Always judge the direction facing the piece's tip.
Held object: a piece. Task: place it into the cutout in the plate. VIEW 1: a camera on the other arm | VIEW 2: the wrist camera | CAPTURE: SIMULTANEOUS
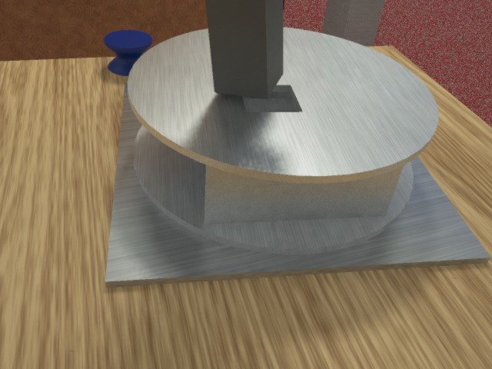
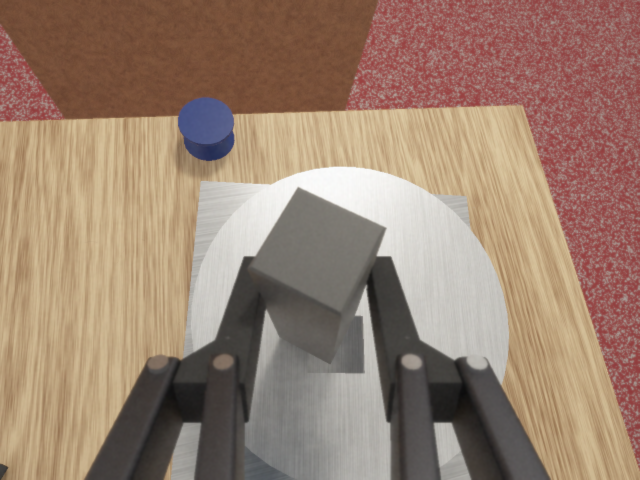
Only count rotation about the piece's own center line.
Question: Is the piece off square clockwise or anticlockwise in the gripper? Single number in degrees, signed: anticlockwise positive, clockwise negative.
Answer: 28
